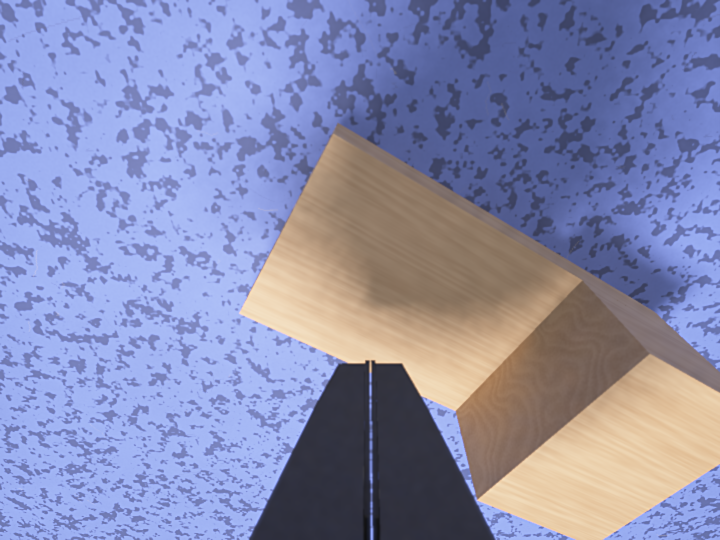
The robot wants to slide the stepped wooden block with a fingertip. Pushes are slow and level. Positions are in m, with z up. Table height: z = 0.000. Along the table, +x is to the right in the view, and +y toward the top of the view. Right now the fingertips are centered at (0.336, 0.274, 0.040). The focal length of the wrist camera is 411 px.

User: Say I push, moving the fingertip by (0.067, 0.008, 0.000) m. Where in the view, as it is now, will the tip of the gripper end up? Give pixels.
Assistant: (685, 355)

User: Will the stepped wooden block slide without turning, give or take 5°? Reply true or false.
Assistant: false

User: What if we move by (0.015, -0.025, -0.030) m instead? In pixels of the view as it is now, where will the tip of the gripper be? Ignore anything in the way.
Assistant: (416, 373)

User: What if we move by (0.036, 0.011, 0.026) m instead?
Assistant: (606, 451)

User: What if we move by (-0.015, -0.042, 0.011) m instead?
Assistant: (308, 537)

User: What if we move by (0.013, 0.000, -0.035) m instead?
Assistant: (412, 297)
